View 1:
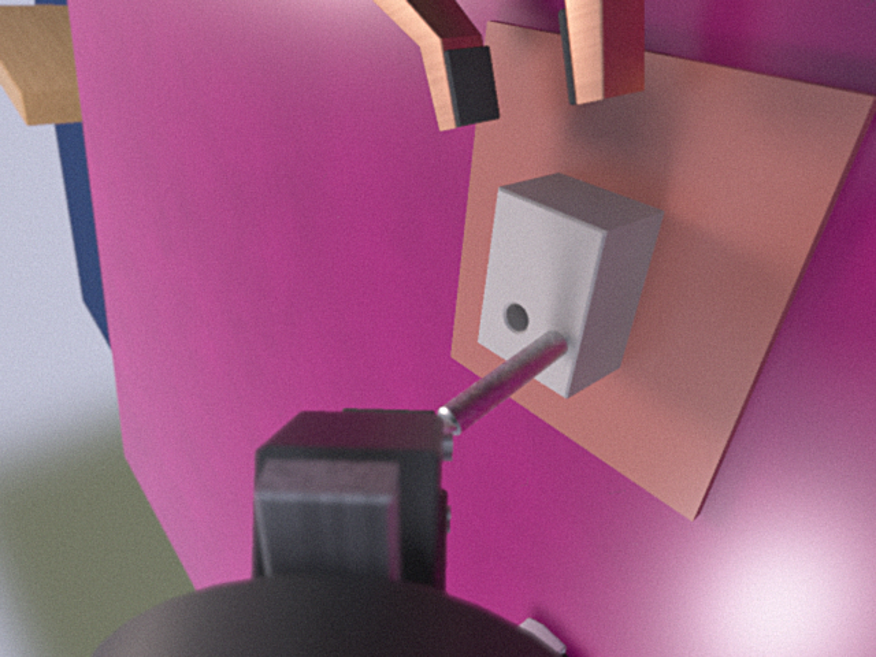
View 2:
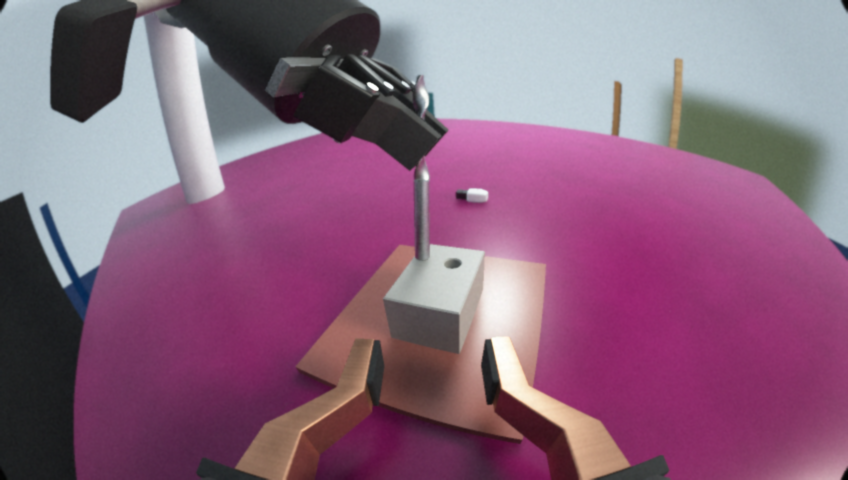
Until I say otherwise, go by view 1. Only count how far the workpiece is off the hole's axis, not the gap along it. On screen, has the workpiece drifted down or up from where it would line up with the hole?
Down
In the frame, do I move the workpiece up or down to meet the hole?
up
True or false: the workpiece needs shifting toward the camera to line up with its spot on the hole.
False
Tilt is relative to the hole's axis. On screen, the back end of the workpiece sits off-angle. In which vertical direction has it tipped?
Down
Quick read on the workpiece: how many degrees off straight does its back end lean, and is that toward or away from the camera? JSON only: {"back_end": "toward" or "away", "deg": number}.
{"back_end": "away", "deg": 8}
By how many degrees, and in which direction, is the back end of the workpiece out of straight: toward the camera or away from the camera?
8°, away from the camera
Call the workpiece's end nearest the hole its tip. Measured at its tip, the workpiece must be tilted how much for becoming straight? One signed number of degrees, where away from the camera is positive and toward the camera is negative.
+8°
